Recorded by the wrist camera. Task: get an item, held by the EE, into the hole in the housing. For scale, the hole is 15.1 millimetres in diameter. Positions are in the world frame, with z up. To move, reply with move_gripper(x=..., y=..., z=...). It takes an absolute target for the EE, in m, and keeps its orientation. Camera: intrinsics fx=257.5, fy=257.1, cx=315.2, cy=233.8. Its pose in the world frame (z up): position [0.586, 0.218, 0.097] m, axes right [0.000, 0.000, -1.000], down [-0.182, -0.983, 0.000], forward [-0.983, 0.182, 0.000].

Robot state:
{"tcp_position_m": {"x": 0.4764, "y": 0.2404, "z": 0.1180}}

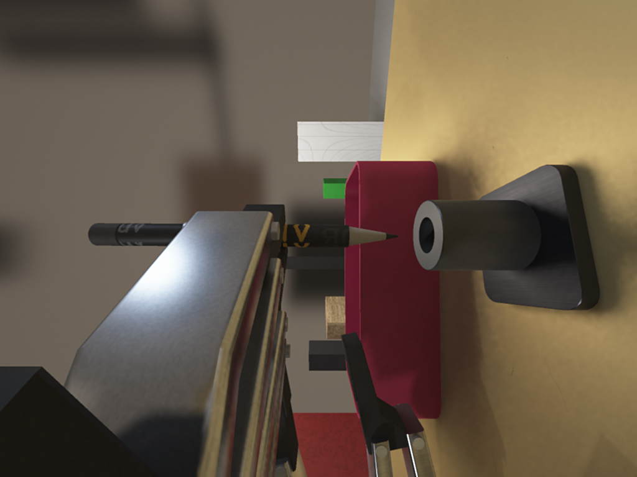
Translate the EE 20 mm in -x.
move_gripper(x=0.4564, y=0.2404, z=0.1180)
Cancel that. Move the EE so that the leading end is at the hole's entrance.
move_gripper(x=0.4784, y=0.2405, z=0.1068)
